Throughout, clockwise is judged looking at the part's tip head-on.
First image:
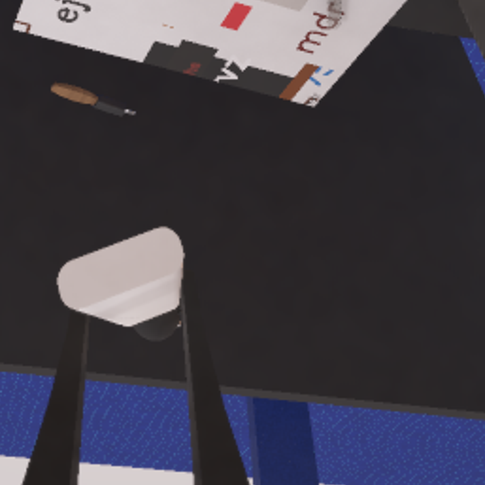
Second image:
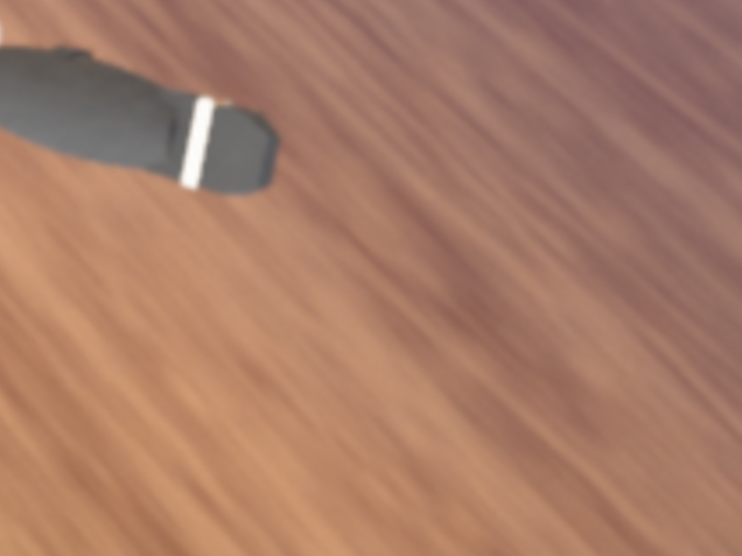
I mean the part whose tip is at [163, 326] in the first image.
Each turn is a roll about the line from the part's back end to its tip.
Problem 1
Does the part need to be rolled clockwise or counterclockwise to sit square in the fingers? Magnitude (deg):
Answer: Counterclockwise, 18°
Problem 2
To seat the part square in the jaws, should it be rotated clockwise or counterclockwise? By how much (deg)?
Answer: Counterclockwise, 18°
